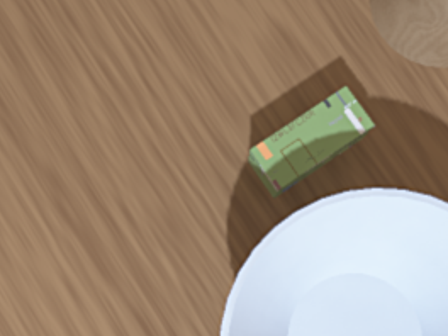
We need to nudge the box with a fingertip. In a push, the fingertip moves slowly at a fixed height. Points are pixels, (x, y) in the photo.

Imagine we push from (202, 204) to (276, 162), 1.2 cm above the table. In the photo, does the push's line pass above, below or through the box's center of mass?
Through it

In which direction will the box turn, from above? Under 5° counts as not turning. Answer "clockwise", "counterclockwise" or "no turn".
no turn
